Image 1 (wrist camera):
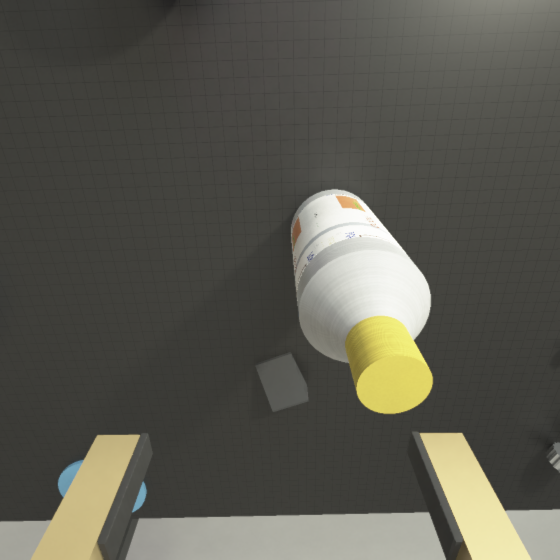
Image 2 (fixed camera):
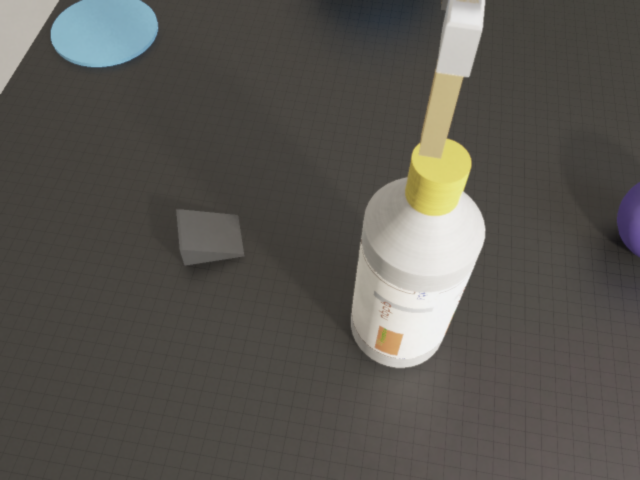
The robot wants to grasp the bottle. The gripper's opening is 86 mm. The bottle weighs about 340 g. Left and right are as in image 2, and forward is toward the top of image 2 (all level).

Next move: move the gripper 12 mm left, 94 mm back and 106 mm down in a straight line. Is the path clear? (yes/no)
no
